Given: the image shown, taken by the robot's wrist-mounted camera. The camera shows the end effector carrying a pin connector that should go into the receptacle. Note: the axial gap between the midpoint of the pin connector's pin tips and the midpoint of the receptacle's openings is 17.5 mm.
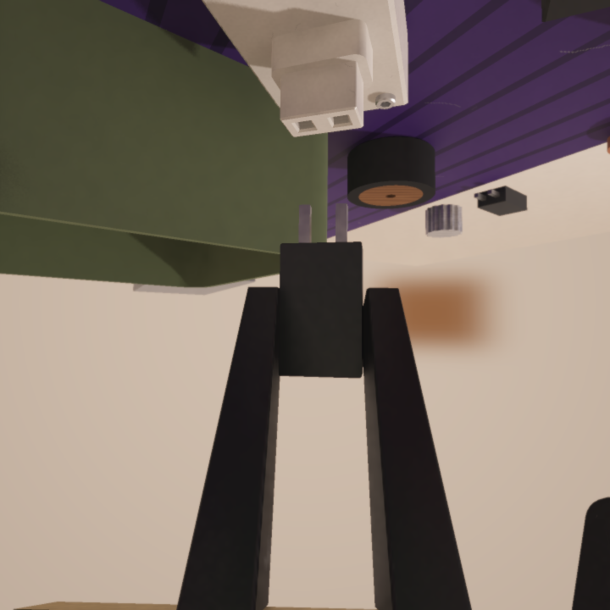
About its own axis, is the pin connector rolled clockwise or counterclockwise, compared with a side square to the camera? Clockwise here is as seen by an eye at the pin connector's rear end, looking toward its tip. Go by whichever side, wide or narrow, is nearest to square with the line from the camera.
Counterclockwise
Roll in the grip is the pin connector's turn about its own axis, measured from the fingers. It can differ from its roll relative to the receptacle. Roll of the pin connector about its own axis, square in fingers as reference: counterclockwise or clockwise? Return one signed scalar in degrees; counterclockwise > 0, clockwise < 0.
8
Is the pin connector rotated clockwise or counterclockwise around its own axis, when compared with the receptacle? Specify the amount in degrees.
Clockwise, 8°
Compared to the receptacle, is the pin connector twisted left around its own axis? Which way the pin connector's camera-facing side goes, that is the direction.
No
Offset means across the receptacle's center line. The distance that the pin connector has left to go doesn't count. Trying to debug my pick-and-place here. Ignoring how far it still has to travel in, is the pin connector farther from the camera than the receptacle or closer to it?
Farther
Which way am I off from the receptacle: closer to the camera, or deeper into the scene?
Deeper into the scene.
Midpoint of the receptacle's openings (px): [322, 124]
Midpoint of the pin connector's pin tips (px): [323, 205]
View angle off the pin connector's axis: 73°
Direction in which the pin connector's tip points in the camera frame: [0.01, -1.00, 0.07]
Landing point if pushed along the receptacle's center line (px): [324, 127]
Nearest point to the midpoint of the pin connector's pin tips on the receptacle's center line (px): [321, 203]
